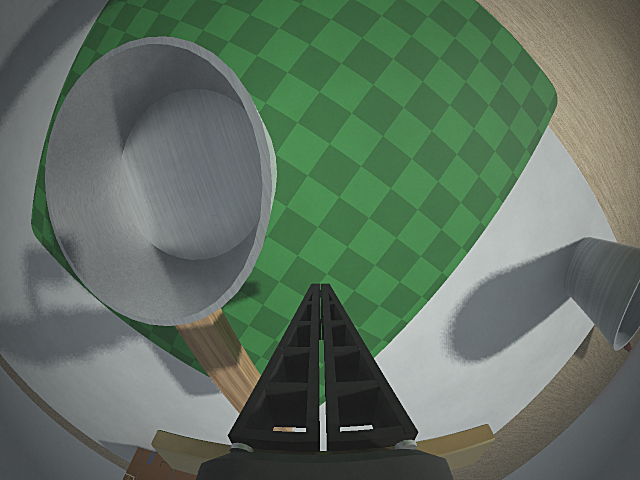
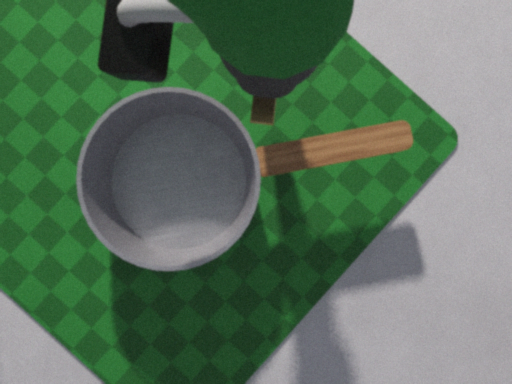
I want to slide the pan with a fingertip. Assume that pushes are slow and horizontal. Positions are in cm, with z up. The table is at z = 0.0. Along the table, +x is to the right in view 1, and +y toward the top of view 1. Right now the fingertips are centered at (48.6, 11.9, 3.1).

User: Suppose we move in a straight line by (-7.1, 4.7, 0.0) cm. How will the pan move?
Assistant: It slides along with almost no turn.

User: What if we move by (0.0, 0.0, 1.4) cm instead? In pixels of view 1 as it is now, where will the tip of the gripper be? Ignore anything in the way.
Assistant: (320, 304)
